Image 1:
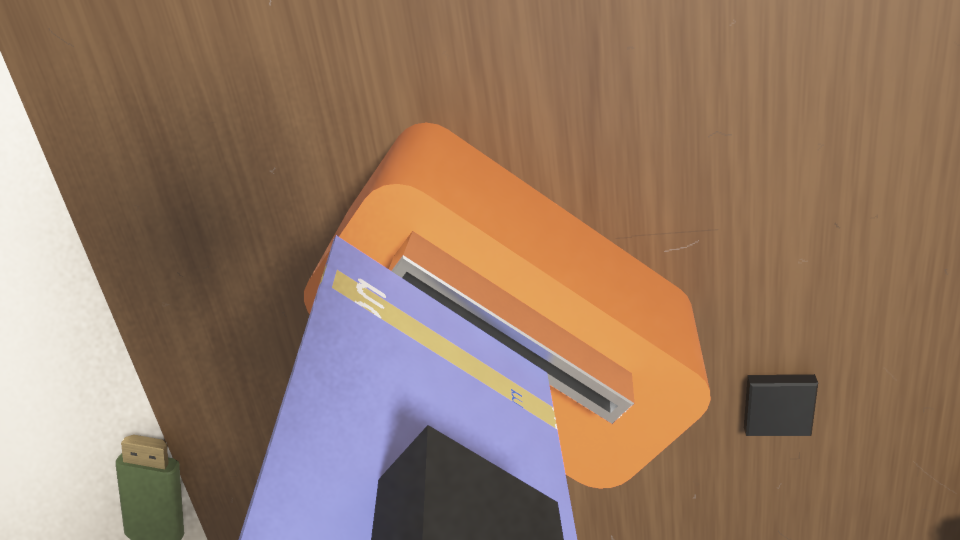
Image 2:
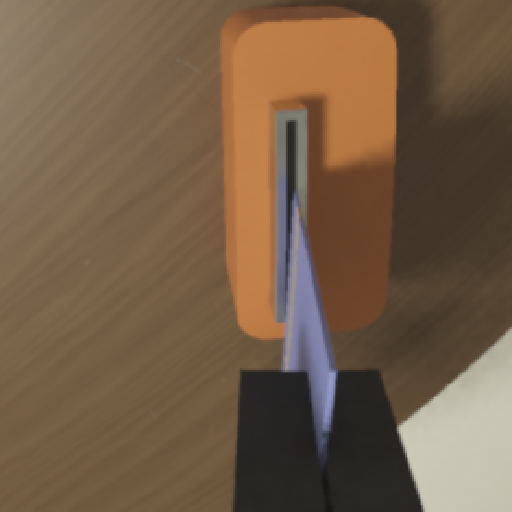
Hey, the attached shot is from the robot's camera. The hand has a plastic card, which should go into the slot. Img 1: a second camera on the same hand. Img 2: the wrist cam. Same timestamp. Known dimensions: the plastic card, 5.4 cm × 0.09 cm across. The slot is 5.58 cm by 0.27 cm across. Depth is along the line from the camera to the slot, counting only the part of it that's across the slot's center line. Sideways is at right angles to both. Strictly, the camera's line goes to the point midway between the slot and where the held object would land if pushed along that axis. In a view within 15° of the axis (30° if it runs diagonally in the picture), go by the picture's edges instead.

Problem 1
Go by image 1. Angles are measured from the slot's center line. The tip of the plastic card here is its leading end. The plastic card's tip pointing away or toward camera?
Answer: away
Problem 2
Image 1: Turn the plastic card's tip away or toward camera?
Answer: toward
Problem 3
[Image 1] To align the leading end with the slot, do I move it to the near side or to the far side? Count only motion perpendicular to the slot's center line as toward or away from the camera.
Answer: Far side
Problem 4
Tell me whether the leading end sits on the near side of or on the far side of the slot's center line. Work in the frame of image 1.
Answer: Near side
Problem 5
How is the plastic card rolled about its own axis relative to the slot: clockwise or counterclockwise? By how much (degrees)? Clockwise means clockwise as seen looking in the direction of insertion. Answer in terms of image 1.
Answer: Clockwise, 3.1°
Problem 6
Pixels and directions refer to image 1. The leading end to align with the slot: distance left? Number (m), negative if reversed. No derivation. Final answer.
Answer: -0.0153
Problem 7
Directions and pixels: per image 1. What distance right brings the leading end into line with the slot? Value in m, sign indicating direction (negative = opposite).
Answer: 0.0153
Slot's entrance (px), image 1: (512, 344)
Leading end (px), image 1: (445, 308)
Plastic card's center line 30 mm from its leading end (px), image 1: (443, 392)
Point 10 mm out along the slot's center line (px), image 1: (508, 373)
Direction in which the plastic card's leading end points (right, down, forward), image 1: [-0.03, -0.45, 0.89]
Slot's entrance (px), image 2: (291, 224)
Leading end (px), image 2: (289, 288)
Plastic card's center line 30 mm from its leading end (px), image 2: (296, 343)
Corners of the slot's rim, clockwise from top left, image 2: (286, 120), (296, 120), (294, 314), (285, 315)
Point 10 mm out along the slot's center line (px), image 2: (298, 240)
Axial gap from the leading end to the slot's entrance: 0.0033 m
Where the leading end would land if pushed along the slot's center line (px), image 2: (287, 282)
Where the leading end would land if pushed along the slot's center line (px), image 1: (447, 299)
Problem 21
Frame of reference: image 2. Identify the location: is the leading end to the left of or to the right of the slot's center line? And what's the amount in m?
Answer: Left, 0.0066 m
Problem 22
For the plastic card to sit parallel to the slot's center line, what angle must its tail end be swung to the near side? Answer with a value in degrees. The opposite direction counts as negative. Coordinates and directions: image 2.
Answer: -6.6
